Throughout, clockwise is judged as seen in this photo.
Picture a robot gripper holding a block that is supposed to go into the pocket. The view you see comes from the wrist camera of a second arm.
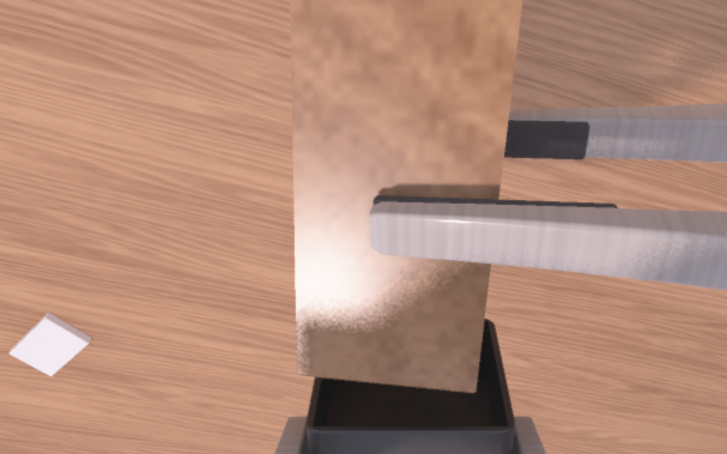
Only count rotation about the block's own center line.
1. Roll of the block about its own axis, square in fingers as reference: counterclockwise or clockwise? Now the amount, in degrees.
0 degrees
